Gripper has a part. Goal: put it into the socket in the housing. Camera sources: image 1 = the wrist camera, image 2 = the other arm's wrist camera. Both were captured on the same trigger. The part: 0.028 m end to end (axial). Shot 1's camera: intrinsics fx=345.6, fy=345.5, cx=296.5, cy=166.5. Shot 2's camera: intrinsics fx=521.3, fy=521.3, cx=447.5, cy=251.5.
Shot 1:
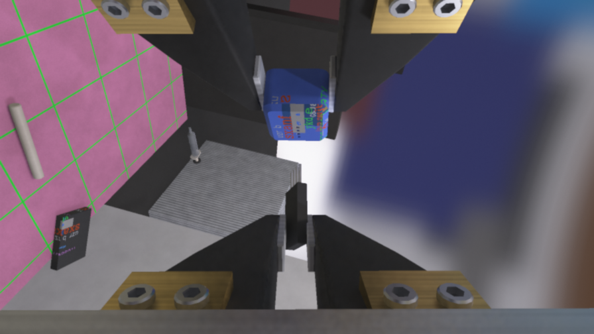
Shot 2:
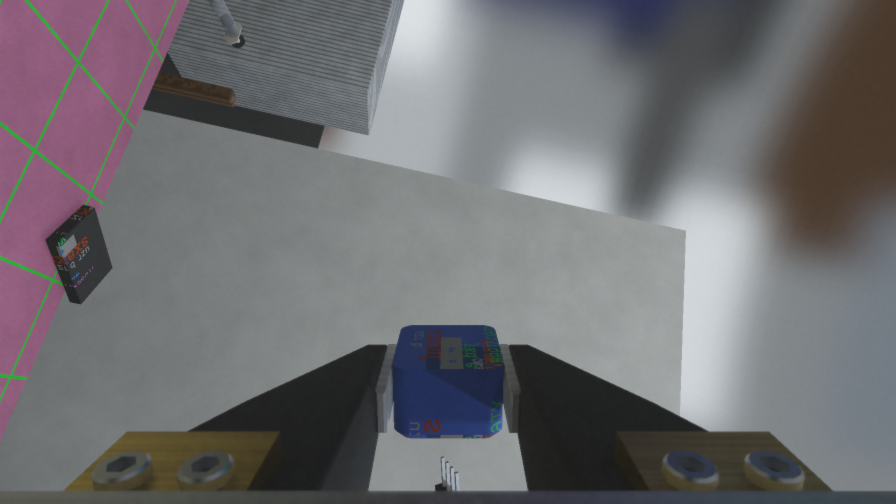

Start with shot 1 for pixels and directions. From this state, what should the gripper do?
Swing the part's tail end 3° left and 4° to the far side, pivoting on its tip. Roll it 25° counterclockwise, as seen from its tail end. Move the part 1.4 mm to the far side. Then guide it straight in.

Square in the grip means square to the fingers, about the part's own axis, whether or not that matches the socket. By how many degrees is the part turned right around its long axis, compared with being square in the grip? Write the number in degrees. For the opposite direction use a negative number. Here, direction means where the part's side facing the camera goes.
22
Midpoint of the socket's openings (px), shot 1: [298, 132]
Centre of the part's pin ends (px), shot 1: [295, 168]
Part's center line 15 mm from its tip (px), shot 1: [295, 208]
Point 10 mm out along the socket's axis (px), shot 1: [296, 156]
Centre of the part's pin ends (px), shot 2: [449, 464]
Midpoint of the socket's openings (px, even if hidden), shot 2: [449, 403]
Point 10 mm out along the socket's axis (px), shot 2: [449, 442]
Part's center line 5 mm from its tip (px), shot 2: [450, 484]
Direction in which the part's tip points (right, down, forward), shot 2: [-0.05, -0.99, -0.14]
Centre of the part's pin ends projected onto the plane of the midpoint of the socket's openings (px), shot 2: [449, 406]
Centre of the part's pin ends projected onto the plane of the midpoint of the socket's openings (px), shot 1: [297, 130]
